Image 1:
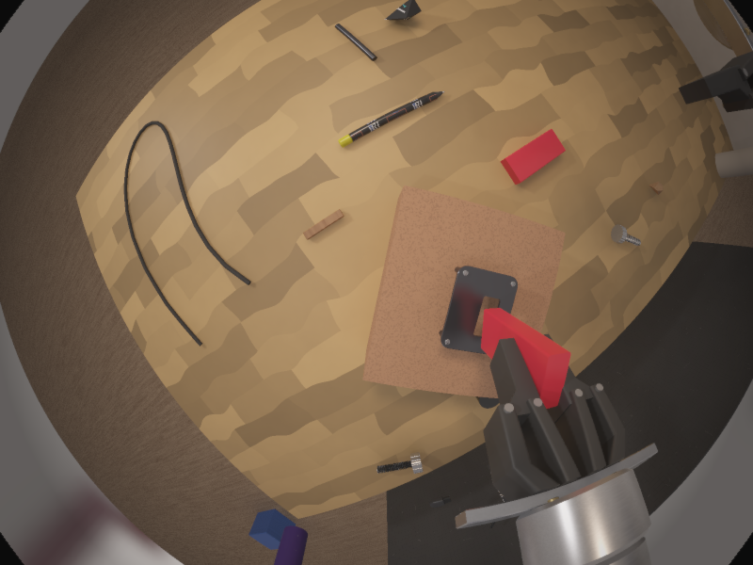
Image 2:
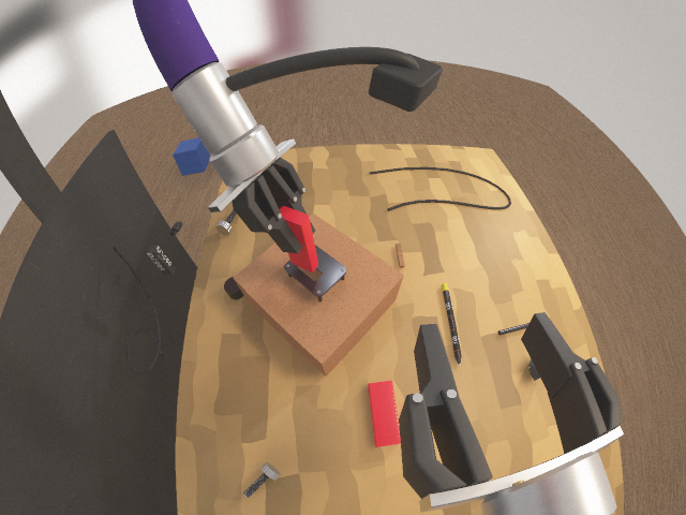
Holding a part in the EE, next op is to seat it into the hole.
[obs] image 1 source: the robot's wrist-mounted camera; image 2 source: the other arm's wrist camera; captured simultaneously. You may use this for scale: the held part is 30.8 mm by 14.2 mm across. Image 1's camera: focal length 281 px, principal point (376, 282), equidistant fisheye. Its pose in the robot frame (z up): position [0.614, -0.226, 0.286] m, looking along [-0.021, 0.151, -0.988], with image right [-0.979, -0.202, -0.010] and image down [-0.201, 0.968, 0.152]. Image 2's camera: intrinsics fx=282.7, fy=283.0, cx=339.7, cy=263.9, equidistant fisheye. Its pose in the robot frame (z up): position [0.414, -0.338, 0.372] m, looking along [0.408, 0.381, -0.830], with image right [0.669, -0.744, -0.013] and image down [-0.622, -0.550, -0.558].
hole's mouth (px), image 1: (487, 317)
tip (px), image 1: (491, 328)
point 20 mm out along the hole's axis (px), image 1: (497, 325)
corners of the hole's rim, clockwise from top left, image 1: (484, 295), (501, 299), (489, 338), (473, 335)
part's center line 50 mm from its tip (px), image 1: (524, 356)
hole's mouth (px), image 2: (309, 270)
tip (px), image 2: (304, 263)
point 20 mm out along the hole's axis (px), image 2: (307, 260)
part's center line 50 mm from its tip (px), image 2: (297, 236)
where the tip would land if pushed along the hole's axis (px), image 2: (305, 268)
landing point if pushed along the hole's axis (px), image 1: (486, 324)
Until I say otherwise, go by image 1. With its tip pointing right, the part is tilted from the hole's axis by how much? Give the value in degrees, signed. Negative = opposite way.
-2
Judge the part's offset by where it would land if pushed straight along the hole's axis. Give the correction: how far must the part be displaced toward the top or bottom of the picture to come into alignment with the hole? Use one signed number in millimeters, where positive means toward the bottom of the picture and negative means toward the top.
-5.7 mm
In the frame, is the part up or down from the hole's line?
It's down from the line in the frame.
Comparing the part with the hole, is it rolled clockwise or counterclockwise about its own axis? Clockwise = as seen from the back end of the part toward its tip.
counterclockwise
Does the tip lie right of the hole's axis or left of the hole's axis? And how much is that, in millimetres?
left, 0.1 mm
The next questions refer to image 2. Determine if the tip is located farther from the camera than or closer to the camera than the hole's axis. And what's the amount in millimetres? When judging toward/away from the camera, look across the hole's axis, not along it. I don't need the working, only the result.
farther, 3.9 mm
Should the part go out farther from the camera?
No
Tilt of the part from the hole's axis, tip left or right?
right
